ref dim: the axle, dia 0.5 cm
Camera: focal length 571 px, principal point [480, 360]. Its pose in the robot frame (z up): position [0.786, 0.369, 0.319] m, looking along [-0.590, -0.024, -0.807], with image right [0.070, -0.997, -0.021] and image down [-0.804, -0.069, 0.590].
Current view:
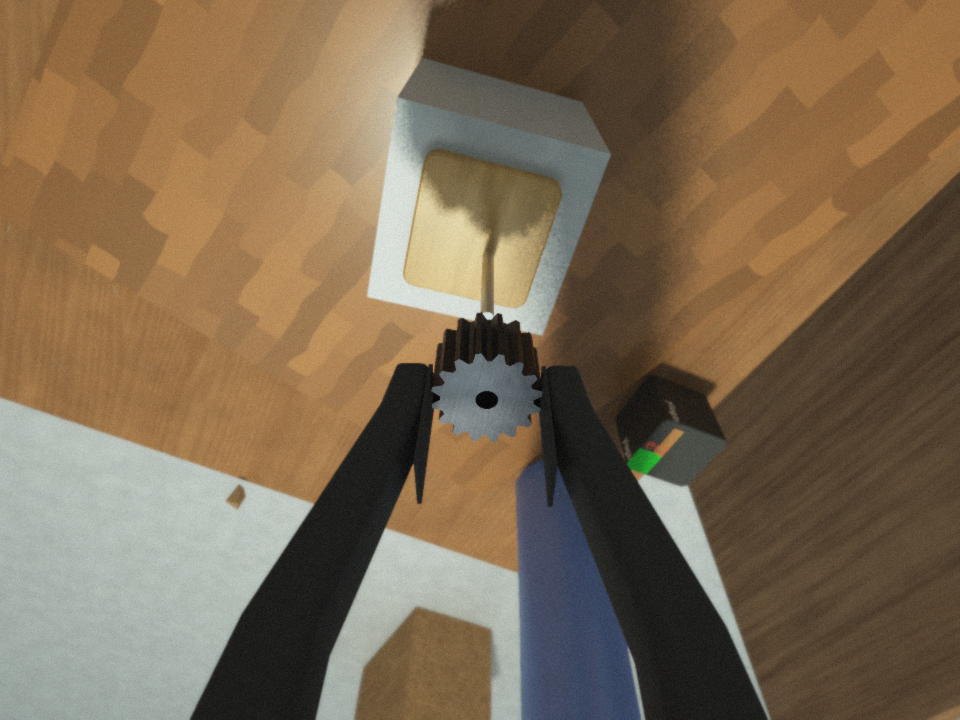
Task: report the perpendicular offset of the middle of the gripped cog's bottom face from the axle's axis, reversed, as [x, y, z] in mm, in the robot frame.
[-3.9, -0.1, 0.0]
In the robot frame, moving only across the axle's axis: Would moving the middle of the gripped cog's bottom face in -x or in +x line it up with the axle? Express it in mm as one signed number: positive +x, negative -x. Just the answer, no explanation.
-4
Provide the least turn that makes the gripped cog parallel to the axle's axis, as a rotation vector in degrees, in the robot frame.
[-1, -2, 0]
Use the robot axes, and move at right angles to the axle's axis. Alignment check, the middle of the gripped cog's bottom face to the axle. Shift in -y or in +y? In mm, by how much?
0 mm
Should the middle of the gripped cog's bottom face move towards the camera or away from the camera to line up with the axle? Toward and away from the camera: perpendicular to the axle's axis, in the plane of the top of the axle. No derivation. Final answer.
Away
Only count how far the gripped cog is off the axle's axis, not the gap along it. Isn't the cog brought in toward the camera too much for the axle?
Yes
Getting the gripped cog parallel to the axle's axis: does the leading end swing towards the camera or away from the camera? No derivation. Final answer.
Towards
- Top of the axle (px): [487, 318]
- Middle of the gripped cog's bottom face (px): [486, 355]
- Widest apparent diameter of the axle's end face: 14 px
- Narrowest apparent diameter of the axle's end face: 12 px
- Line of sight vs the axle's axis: 32°
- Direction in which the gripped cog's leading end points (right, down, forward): [0.01, -0.56, 0.83]
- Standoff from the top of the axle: 28 mm
